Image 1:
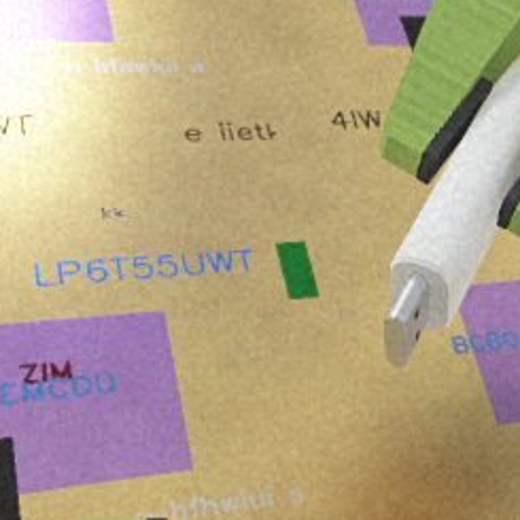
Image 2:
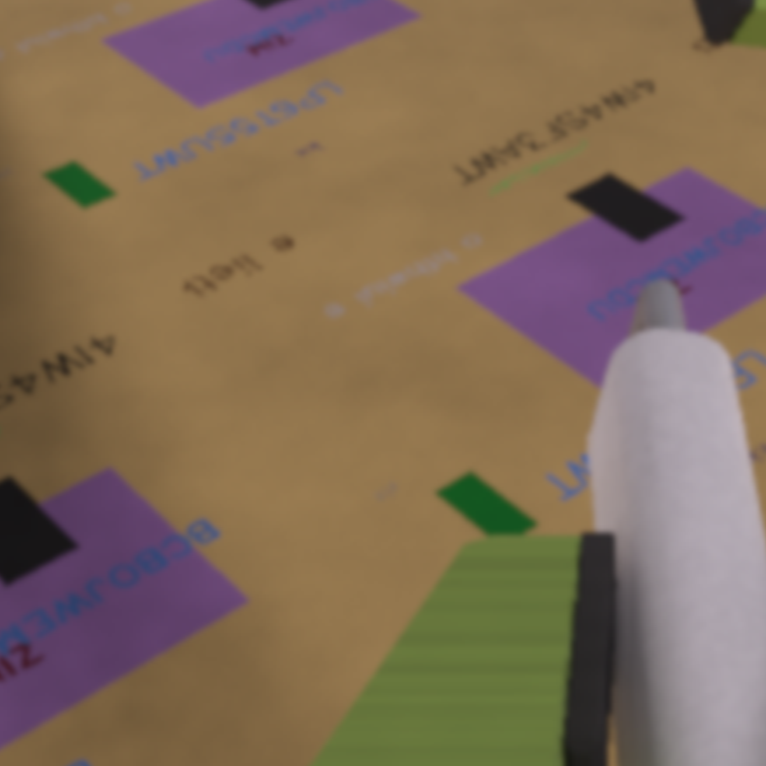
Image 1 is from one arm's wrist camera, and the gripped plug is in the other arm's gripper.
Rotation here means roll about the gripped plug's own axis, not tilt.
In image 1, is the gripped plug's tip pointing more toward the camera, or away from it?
toward

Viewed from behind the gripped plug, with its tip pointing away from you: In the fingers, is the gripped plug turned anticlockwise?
no
